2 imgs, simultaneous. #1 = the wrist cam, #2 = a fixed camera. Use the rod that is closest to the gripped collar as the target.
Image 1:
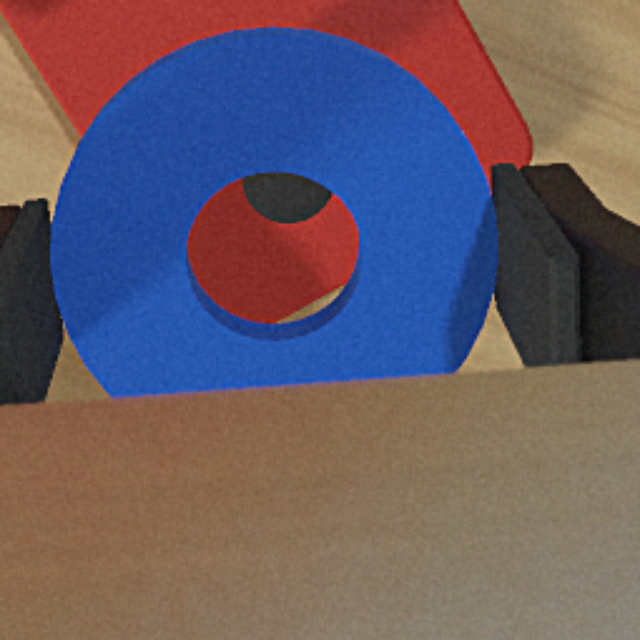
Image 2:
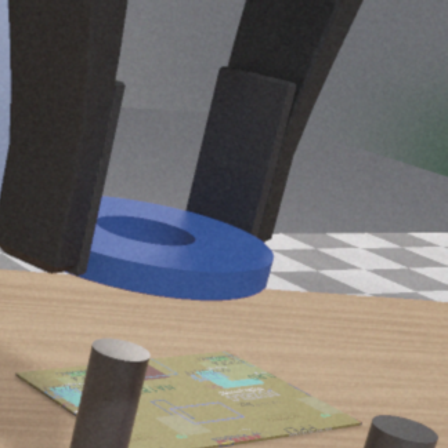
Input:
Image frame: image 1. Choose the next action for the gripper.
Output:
It's lined up and straight, so push it straight on.
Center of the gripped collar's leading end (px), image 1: x=273, y=242
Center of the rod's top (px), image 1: x=288, y=178
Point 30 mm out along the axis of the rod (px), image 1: x=298, y=259
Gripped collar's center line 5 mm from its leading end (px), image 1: x=274, y=257
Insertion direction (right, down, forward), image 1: [0.01, -0.28, 0.96]
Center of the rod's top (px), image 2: x=121, y=349
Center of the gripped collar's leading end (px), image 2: x=139, y=257
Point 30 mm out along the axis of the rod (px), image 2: x=157, y=187
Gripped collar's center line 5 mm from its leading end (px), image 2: x=145, y=230
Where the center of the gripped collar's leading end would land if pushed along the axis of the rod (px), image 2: x=119, y=343
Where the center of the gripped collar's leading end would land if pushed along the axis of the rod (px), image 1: x=269, y=199
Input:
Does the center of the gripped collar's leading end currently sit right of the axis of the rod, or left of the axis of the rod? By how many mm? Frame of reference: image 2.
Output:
Left, 0.5 mm
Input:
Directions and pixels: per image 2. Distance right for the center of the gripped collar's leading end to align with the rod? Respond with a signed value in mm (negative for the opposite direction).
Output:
0.5
